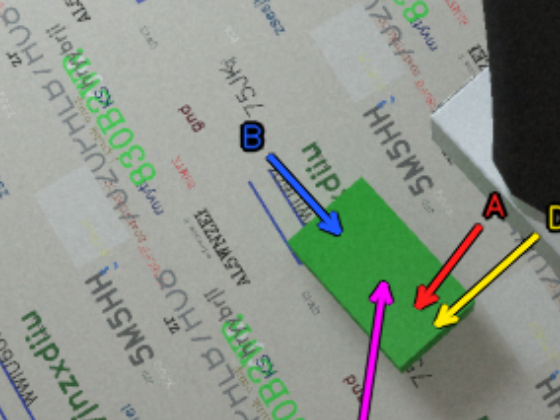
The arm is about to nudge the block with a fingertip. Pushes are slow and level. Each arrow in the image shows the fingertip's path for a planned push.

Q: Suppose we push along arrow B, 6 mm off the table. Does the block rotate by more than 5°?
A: No.
